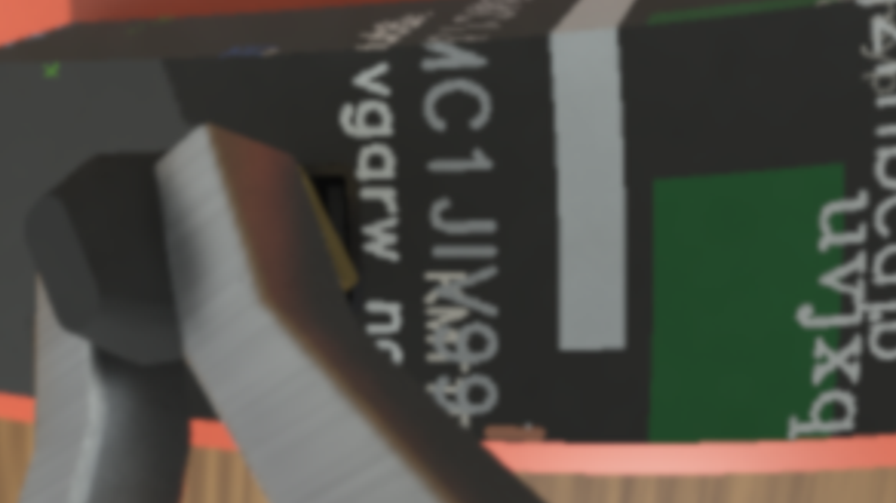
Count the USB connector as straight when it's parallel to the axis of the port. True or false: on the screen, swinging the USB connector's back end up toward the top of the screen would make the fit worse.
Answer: True

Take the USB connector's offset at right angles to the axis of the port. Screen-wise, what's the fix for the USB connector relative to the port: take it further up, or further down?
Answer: Take it further down on the screen.

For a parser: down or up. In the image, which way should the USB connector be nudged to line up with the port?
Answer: down

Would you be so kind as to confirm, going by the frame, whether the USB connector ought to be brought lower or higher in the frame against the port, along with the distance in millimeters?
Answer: Lower, 1 mm

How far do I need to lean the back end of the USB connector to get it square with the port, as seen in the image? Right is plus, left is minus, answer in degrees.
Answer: 19°

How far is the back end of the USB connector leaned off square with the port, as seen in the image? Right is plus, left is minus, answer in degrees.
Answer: -19°

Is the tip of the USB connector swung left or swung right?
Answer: It's swung right.

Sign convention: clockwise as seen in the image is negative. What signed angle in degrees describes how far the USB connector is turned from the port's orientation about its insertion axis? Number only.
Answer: 37

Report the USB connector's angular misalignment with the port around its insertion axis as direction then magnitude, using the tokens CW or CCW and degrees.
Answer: CCW 37
